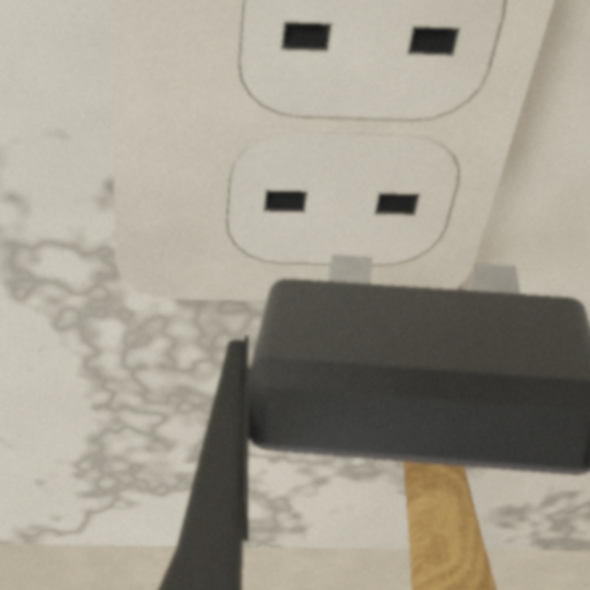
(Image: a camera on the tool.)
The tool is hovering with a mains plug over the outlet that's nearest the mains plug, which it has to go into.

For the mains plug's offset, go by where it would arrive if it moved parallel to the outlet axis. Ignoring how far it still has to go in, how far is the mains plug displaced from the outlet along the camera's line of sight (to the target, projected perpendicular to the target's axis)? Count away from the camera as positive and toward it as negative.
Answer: +12 mm
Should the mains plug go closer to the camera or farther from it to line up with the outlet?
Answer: Closer
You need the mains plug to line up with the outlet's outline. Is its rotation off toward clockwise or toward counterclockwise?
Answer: It's off toward counterclockwise.
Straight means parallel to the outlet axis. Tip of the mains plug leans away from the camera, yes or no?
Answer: Yes
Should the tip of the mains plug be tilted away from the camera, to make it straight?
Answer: No
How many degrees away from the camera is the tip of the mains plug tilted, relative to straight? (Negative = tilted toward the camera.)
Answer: 24°
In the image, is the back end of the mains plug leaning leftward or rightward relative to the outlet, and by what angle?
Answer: Leftward, 4°
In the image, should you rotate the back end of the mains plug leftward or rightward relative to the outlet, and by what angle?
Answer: Rightward, 4°
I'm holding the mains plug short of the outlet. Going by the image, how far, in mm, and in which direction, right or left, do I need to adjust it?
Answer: 2 mm, left
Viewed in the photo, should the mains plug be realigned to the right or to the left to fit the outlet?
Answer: Left
